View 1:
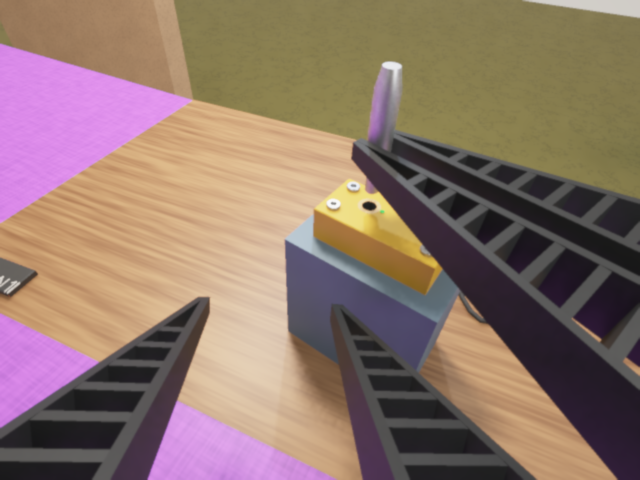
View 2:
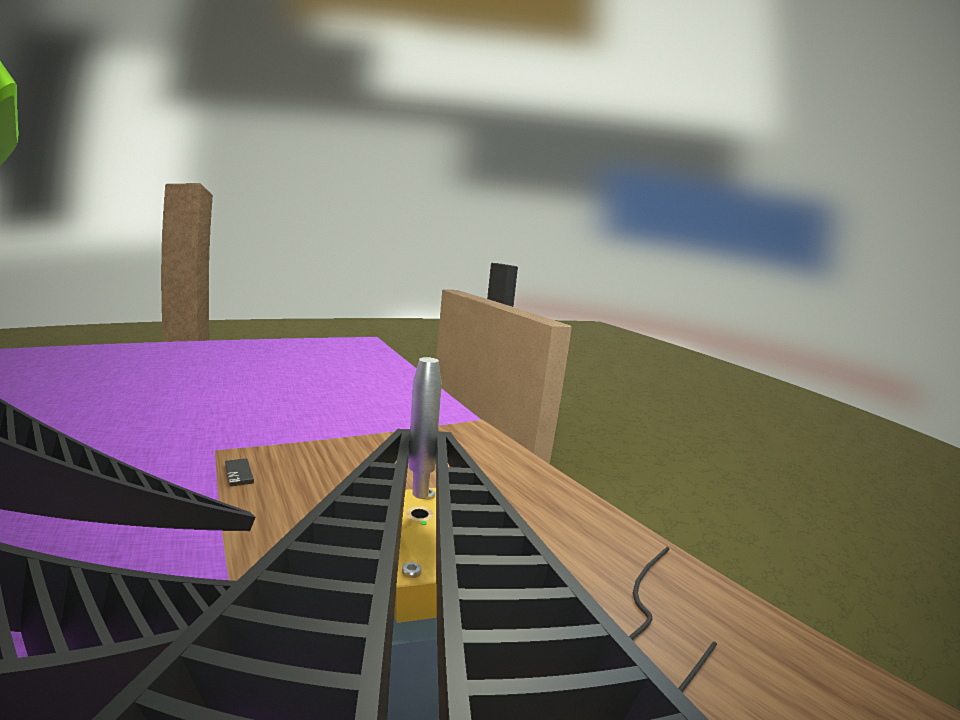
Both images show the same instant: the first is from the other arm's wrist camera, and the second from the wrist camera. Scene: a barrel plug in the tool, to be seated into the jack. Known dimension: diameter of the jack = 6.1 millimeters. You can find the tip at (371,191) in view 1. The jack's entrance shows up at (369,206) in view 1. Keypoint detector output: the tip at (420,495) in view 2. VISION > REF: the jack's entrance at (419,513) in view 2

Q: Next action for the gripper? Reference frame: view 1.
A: It's lined up and straight, so slide it straight in.
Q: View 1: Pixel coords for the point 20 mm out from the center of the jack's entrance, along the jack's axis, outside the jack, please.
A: (376,162)
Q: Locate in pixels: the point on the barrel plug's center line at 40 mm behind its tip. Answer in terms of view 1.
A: (388,88)
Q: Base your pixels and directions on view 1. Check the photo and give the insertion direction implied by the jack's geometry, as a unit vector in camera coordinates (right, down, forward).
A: [-0.04, 0.71, 0.70]
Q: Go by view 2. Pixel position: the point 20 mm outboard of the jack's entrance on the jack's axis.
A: (422,462)
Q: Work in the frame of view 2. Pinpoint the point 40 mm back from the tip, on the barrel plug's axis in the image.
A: (427,381)
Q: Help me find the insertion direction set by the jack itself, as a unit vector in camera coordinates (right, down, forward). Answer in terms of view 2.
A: [-0.10, 0.96, 0.25]
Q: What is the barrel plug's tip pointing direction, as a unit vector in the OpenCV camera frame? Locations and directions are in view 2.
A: [-0.10, 0.96, 0.25]
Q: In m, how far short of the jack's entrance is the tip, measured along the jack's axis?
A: 0.007 m
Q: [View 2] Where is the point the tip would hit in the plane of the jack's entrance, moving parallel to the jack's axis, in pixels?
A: (419,513)
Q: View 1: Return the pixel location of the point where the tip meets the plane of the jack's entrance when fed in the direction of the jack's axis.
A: (369,206)
